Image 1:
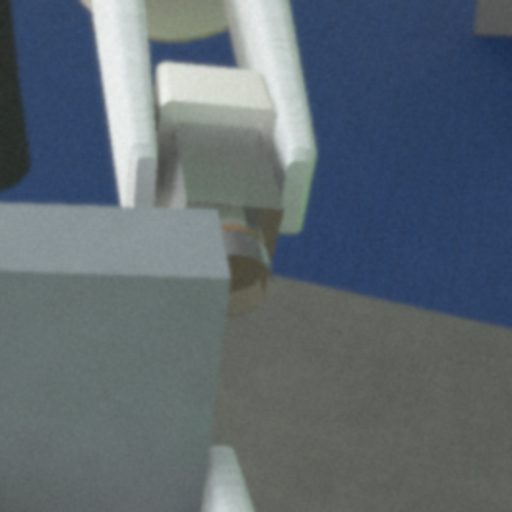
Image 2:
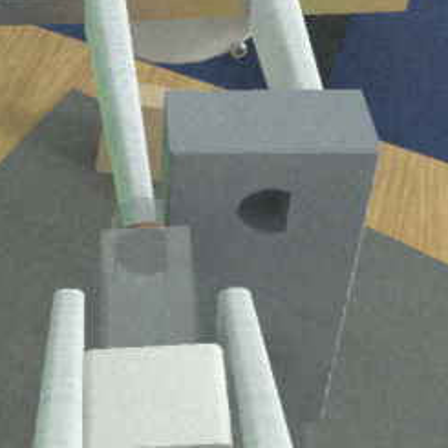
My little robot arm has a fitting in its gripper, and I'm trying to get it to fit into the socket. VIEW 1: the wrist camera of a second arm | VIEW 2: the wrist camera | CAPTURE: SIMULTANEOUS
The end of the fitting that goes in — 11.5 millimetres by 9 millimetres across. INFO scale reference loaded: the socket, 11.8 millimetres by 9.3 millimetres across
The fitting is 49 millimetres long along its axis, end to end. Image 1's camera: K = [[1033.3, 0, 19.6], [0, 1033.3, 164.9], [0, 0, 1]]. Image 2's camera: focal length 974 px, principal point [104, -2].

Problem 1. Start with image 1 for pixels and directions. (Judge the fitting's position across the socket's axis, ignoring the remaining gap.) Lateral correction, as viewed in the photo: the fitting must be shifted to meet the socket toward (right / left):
Left
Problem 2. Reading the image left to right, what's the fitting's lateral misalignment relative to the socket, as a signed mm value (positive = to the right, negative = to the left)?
+21.9 mm
